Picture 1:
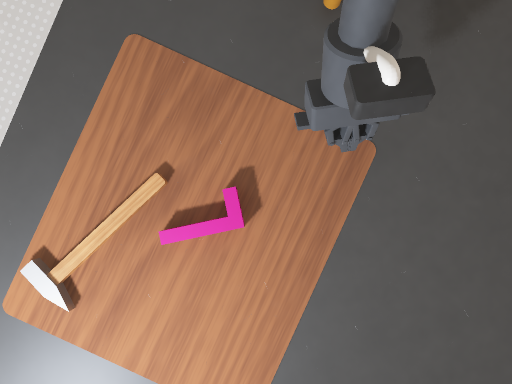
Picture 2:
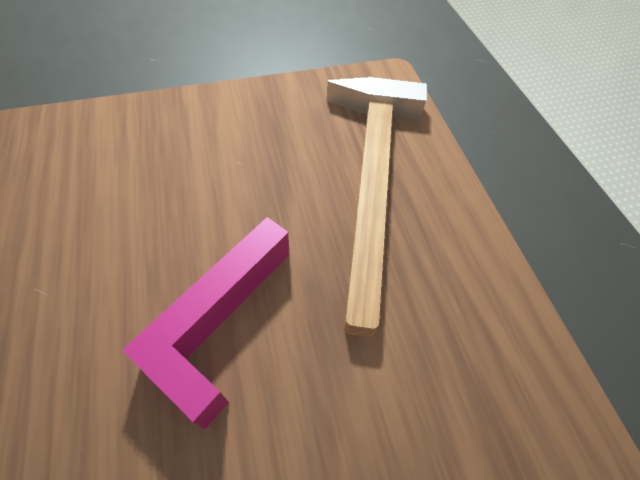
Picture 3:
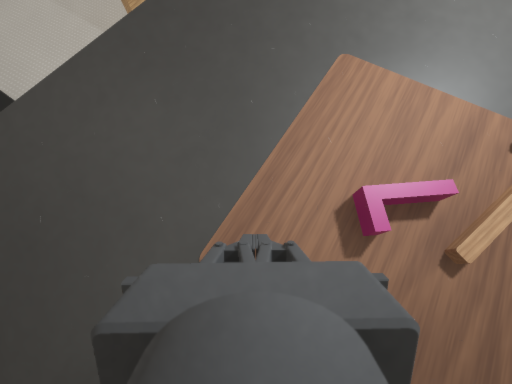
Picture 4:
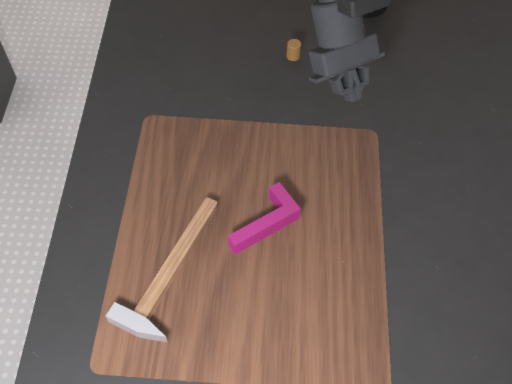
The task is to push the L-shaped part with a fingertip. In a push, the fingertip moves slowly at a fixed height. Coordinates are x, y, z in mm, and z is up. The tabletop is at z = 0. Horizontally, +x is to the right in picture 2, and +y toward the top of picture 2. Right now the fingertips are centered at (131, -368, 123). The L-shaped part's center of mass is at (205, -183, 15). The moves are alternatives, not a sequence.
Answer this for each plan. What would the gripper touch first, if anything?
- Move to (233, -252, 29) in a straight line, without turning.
Nothing
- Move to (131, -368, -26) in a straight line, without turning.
The table
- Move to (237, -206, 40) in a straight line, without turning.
Nothing
